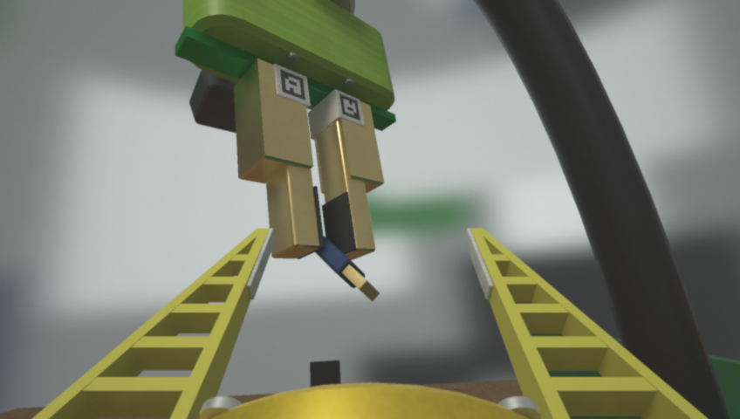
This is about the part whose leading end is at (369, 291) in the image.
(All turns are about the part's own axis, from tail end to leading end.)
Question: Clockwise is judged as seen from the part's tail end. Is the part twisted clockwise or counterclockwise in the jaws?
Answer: counterclockwise
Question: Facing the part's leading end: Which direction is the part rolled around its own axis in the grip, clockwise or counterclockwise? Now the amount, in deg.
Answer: 31 degrees clockwise
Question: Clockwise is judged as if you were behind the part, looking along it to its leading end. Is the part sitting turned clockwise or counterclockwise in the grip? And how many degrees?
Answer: 31 degrees counterclockwise
